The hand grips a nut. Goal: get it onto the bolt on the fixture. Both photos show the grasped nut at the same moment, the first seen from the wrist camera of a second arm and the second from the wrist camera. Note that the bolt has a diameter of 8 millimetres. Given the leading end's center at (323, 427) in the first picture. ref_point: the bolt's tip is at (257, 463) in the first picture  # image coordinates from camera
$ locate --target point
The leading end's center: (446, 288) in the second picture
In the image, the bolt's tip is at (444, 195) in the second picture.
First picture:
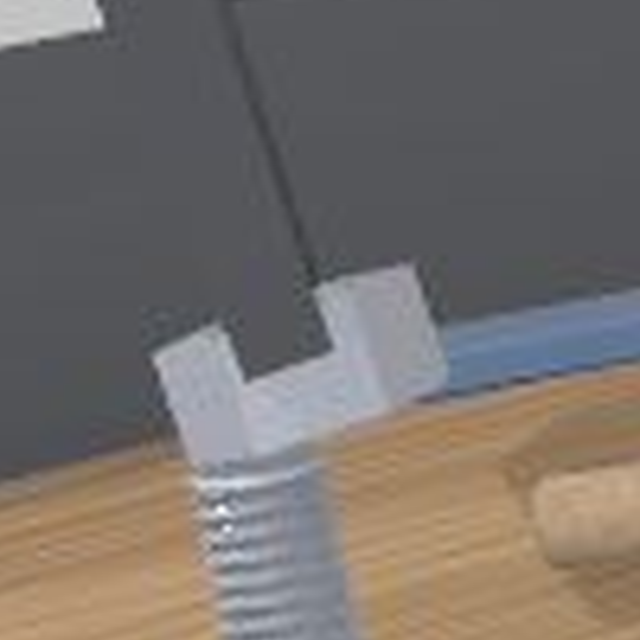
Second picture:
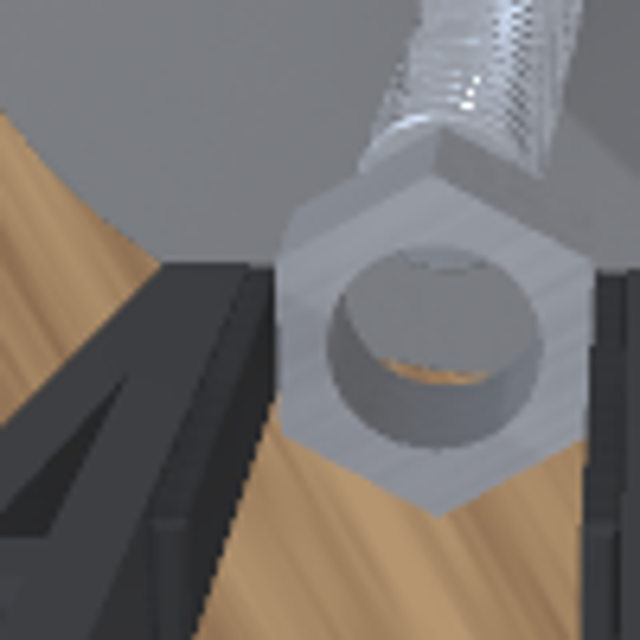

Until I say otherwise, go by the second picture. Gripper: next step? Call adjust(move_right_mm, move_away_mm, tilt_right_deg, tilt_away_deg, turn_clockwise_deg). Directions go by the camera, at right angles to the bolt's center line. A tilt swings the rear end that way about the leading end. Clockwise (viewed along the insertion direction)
adjust(-1.2, -3.6, -2, 10, 0)
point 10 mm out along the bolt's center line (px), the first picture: (223, 282)
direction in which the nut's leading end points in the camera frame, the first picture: [0.33, 0.94, 0.10]
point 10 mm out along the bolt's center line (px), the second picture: (408, 313)
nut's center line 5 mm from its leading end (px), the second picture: (438, 331)
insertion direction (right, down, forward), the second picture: [0.08, -0.34, 0.94]
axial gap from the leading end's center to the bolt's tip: 1.3 mm
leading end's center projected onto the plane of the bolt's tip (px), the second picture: (450, 274)
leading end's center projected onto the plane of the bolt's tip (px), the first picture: (327, 449)
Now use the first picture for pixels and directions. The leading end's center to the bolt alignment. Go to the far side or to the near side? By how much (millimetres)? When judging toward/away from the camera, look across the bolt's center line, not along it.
near side, 0.1 mm
